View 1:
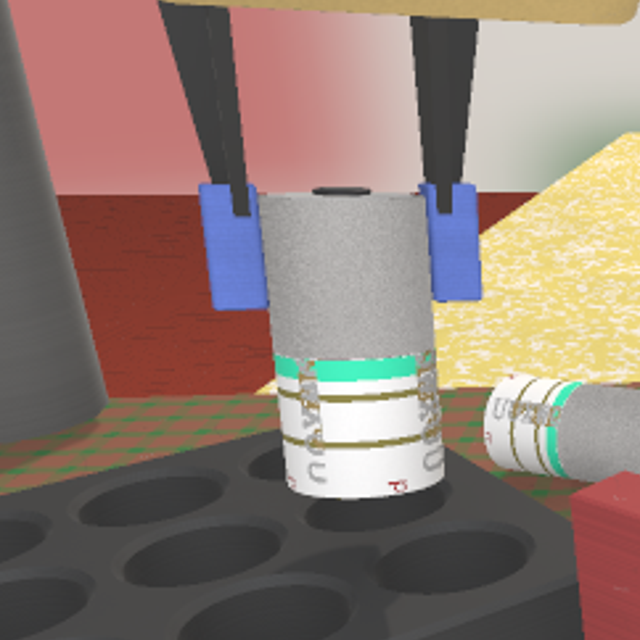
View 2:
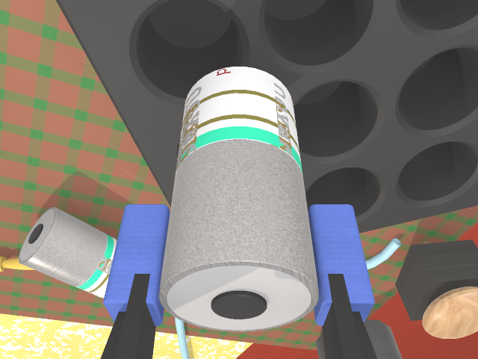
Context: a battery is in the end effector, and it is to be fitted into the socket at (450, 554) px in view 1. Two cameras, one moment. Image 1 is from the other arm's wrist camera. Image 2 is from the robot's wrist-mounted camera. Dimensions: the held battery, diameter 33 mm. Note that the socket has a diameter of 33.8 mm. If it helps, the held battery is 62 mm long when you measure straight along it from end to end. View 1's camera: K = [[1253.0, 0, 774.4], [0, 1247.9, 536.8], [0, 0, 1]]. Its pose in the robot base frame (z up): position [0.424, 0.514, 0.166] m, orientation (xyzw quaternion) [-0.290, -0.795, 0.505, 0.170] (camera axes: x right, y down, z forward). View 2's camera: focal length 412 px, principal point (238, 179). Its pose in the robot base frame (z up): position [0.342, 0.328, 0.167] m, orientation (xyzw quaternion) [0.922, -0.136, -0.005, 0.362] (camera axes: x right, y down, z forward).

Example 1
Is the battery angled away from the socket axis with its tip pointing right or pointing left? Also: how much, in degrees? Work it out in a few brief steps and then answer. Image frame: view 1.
Tip at (367, 479)
50 mm back along its center line: (347, 249)
If it were straight, that would be at (327, 254)
The difference has a component of 19.5 px right
At about 5.08 px/mm, that's 19.5 / 5.08 = 3.8 mm
Its back end leans asin(3.8 / 50) = 4° that way, so its tip points left
So: left, 4 deg
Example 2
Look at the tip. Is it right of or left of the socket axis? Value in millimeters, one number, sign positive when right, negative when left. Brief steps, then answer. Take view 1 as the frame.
Tip at (367, 479), socket at (450, 554)
Gap along the axis ≈ 16.9 mm
Pushed straight in, it lands at (379, 547)
Its miss has a component of 68.6 px left
Scale that way ≈ 4.62 px/mm
Offset = 68.6 / 4.62 = 14.8 mm
So: -14.8
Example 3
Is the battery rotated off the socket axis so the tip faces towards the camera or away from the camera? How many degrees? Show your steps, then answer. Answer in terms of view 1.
If it were straight, the battery would be seen about 69° from end-on
It's seen about 76° from end-on
Its back end leans 76 - 69 = 7° away from the camera, so its tip points towards the camera
So: towards, 7 deg
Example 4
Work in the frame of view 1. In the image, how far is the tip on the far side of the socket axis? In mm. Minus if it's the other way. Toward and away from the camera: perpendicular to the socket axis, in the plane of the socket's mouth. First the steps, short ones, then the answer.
View 1: tip at (367, 479), socket at (450, 554)
View 2: tip at (239, 112), socket at (190, 55)
Let g be the gap along the axis, d the offset away from view 1's camera, and s the offset to the right in view 1
s ≈ -14.9 mm
In view 1 it looks 19.1 mm out along the axis: 0.91 g + 0.42 d + 0.01 s = 19.1
In view 2 it looks 16.3 mm out along the axis: 0.43 g + 0.9 d - 0.03 s = 16.3
Solving: g = 16.7 mm, d = 9.6 mm
So: 9.6
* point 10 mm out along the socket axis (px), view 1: (444, 514)
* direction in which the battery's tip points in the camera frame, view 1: [-0.01, 0.95, 0.30]
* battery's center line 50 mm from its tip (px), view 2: (239, 256)
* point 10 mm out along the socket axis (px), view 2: (190, 70)
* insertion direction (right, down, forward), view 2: [-0.09, -0.67, 0.74]
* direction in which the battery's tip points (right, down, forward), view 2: [0.00, -0.75, 0.66]
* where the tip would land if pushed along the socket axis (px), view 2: (234, 84)
